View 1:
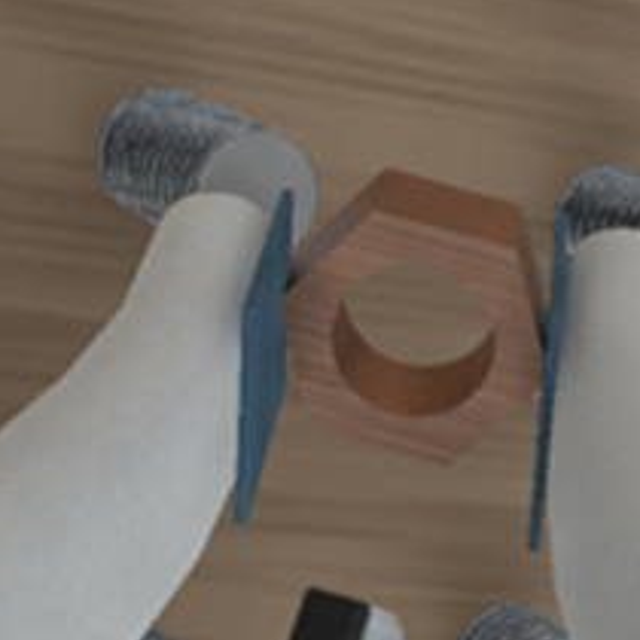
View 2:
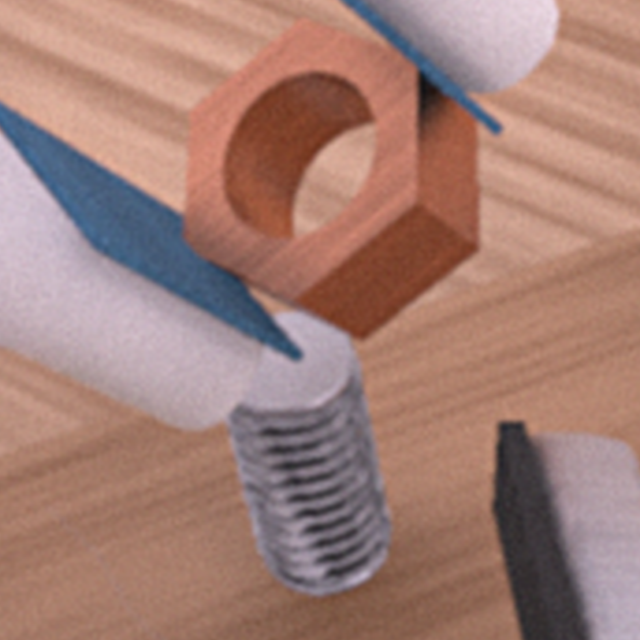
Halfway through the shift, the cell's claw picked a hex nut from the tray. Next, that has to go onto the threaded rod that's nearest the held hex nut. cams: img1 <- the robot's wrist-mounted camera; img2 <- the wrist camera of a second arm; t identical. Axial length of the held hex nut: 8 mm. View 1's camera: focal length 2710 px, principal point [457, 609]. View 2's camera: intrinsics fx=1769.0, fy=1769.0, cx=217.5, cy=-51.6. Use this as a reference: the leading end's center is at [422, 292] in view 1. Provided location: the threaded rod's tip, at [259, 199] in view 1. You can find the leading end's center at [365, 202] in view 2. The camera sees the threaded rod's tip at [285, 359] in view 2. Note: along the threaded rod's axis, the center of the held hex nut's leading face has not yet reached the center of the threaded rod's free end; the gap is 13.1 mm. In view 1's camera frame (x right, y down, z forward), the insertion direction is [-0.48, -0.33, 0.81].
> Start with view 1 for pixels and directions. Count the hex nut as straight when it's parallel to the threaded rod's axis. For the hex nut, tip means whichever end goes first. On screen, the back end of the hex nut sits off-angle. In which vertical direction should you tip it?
Up
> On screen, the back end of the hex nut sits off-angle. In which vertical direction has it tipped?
Down
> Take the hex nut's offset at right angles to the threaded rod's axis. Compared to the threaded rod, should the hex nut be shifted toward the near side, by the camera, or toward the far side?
Toward the near side, 7 mm.
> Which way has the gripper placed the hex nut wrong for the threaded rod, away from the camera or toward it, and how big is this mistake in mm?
Away from the camera, 7 mm.
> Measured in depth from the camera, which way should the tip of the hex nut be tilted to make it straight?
Toward the camera
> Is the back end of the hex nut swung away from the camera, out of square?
No
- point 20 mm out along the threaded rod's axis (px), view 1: [391, 263]
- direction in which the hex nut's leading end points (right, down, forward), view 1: [0.06, -0.48, 0.88]
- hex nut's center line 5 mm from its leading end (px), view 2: [326, 174]
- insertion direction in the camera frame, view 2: [0.18, 0.84, 0.51]
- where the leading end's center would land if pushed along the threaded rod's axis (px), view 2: [393, 352]
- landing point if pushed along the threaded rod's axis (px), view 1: [336, 250]
